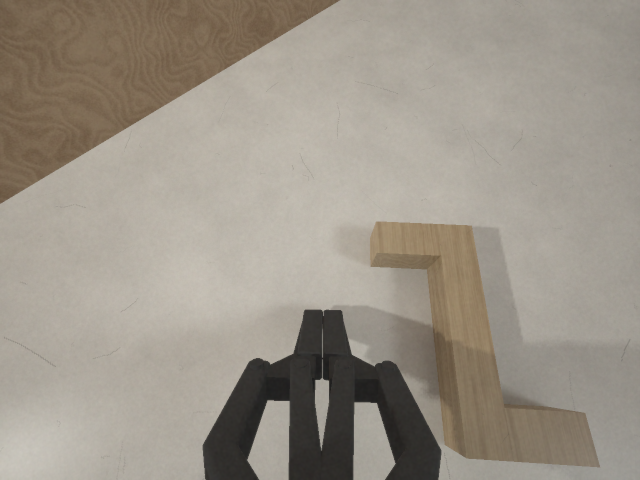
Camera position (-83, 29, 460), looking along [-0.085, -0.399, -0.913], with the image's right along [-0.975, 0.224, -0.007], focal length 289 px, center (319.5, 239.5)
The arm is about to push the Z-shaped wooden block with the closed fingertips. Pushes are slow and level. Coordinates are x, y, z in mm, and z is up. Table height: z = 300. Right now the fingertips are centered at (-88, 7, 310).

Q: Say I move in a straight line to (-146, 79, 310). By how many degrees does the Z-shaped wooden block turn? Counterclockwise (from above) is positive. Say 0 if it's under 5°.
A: 19
